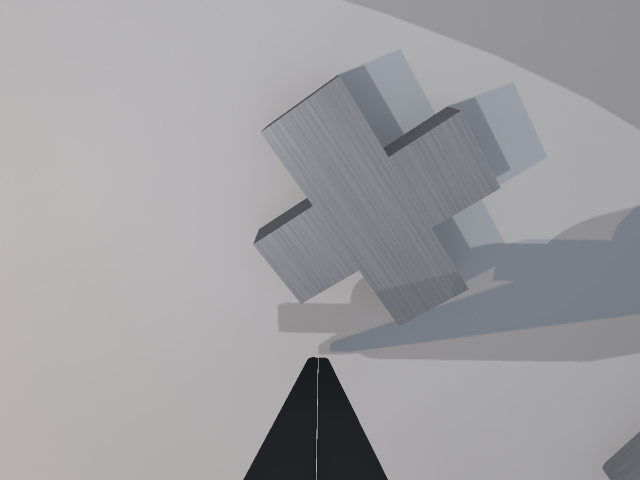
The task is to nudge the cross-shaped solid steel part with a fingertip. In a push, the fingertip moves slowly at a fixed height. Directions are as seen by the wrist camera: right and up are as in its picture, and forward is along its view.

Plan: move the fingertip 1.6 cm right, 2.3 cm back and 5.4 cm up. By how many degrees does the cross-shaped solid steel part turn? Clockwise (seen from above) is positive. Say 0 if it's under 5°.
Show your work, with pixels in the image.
The push goes from (318, 361) to (370, 209).
In the image, it goes mostly up.
The center of mass is at (370, 210).
The push's line passes through the center of mass.
Pushing up, through the center of mass, slides it with almost no turn.
Answer: 0

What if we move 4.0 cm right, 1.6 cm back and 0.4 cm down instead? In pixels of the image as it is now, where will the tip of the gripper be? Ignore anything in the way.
(440, 388)
